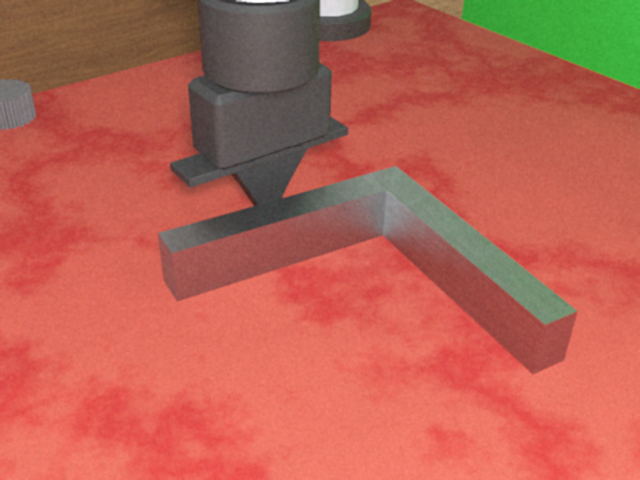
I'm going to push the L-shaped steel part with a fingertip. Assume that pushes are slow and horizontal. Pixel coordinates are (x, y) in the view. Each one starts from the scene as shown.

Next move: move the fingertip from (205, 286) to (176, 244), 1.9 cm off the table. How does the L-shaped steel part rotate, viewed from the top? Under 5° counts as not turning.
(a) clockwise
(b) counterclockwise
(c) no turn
a

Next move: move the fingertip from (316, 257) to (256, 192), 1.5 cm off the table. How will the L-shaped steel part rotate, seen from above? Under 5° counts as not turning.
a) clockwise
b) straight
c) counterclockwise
a

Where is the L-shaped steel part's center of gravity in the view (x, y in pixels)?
(372, 247)

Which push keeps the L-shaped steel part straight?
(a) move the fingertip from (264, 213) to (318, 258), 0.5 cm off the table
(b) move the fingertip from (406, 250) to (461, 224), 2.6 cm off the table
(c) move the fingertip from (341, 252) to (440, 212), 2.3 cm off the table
(c)

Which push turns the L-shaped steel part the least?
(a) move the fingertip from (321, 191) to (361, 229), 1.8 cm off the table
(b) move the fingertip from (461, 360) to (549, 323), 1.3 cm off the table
(a)
